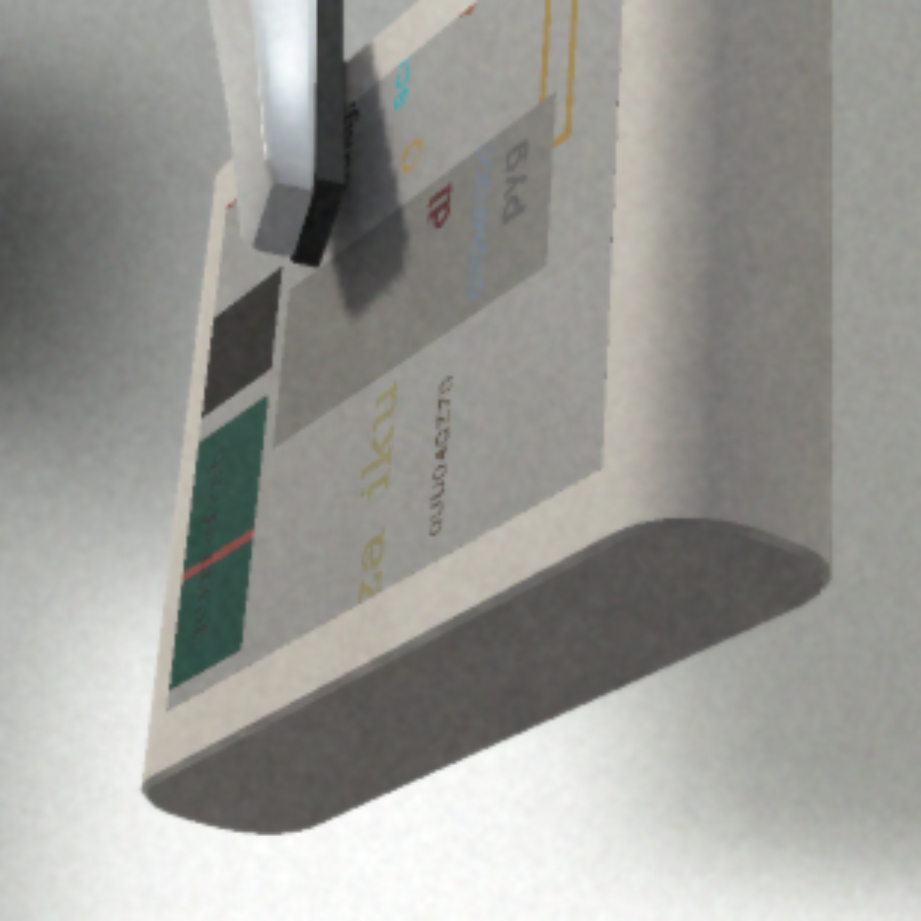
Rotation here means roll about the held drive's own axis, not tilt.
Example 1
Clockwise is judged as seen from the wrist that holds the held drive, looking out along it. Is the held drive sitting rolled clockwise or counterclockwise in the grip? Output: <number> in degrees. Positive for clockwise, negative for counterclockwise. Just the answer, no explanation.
-18
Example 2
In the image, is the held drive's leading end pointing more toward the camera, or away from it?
toward
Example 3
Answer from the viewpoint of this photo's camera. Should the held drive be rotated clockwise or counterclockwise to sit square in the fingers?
counterclockwise
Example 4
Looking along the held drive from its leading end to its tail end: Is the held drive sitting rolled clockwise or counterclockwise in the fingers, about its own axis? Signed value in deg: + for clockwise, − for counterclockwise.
18
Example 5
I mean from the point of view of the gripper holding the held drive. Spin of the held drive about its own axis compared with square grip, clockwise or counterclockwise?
counterclockwise
